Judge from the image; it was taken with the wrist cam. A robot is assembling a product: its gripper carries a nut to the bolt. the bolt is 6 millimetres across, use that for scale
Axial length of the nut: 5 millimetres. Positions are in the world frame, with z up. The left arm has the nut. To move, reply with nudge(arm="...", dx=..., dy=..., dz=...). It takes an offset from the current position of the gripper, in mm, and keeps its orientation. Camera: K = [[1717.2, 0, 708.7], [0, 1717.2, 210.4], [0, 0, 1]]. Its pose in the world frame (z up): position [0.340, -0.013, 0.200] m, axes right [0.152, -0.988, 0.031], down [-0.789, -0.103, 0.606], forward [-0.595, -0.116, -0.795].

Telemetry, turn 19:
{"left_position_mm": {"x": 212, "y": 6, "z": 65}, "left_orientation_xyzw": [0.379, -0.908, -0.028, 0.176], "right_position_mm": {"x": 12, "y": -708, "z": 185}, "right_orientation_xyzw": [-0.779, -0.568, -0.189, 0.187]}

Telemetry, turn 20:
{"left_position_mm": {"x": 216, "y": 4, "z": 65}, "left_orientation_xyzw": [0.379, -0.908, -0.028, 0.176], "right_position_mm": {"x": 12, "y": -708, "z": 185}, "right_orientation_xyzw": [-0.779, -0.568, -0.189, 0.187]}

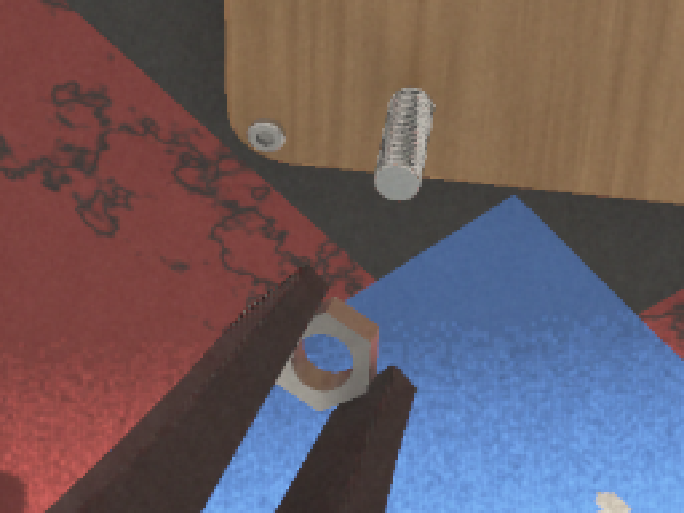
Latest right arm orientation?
[-0.779, -0.568, -0.189, 0.187]
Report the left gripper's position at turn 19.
{"x": 212, "y": 6, "z": 65}
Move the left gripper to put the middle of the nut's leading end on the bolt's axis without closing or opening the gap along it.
nudge(arm="left", dx=-7, dy=-3, dz=0)
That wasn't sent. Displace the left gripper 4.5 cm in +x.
nudge(arm="left", dx=45, dy=0, dz=0)
